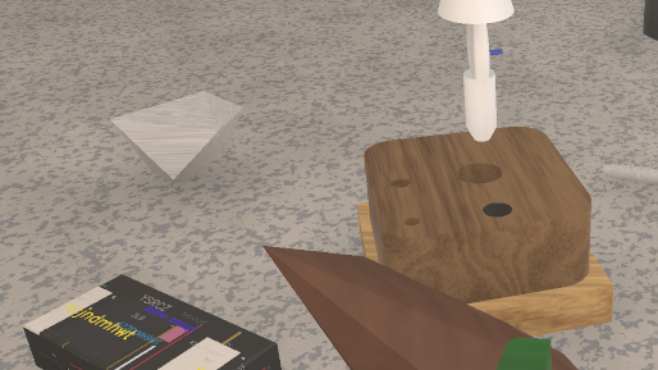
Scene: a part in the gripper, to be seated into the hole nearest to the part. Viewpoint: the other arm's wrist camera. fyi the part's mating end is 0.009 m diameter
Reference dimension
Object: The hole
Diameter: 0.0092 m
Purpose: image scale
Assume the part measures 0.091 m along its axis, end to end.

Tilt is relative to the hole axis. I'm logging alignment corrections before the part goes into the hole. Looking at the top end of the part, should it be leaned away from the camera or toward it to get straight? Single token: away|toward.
away
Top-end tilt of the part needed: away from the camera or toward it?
The top end needs tilting 3° away from the camera.
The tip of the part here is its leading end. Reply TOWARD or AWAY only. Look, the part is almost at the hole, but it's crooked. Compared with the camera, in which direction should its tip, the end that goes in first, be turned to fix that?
TOWARD
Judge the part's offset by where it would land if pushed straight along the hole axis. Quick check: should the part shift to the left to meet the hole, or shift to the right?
It should shift to the right.
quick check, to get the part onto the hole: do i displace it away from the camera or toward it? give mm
away from the camera, 3.9 mm
